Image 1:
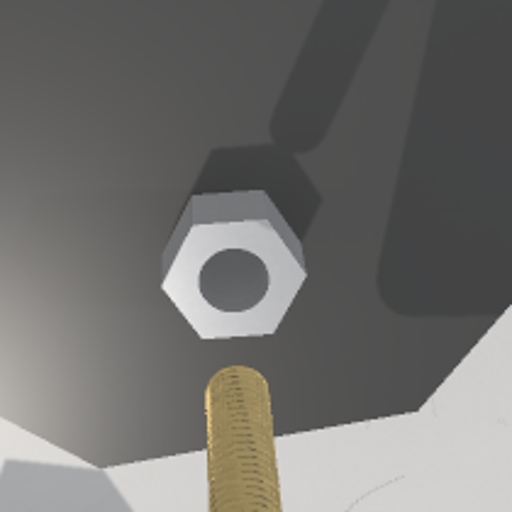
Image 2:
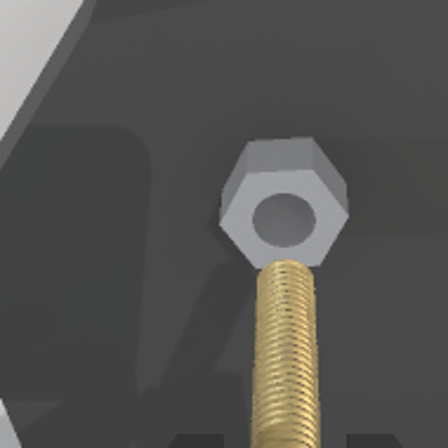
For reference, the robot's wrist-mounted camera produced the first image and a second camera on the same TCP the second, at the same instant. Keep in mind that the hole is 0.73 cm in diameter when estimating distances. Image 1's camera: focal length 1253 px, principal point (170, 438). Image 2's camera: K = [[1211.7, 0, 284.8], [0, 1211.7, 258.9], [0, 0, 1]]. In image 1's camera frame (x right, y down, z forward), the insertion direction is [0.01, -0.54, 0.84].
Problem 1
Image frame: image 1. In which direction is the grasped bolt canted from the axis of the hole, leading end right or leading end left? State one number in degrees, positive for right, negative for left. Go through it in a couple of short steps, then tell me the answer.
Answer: Leading end at (237, 391)
10 mm back along its center line: (241, 451)
If it were straight, that would be at (241, 451)
The difference has a component of 0.0 px left
At about 11.7 px/mm, that's 0.0 / 11.7 = 0.0 mm
Its tail end leans asin(0.0 / 10) = 0° that way
Answer: 0
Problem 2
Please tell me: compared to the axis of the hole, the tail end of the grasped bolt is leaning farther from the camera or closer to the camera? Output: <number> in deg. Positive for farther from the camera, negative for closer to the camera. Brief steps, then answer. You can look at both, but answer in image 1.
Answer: If it were straight, the grasped bolt would be seen about 31° from end-on
It's seen about 31° from end-on
Its tail end leans 31 - 31 = 0°
Answer: 0
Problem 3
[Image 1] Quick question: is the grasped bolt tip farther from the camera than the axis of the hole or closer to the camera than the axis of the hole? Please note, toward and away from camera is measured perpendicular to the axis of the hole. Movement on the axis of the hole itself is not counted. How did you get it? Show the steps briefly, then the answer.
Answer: Image 1: leading end at (237, 391), hole at (233, 281)
Image 2: leading end at (285, 281), hole at (284, 220)
Let g be the gap along the axis, d the offset away from image 1's camera, and s the offset to the right in image 1
s ≈ -0.4 mm
In image 1 it looks 10.1 mm out along the axis: 0.44 g + 0.9 d = 10.1
In image 2 it looks 6.2 mm out along the axis: 0.52 g - 0.85 d + 0.06 s = 6.2
Solving: g = 16.8 mm, d = 3.0 mm
Answer: Farther
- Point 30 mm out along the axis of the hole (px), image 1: (245, 440)
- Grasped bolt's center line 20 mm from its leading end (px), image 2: (285, 408)
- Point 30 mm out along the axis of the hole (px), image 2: (283, 384)
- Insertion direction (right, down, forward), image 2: [0.00, -0.54, 0.84]
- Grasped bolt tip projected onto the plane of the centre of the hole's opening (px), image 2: (285, 197)
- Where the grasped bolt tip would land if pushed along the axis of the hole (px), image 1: (231, 307)
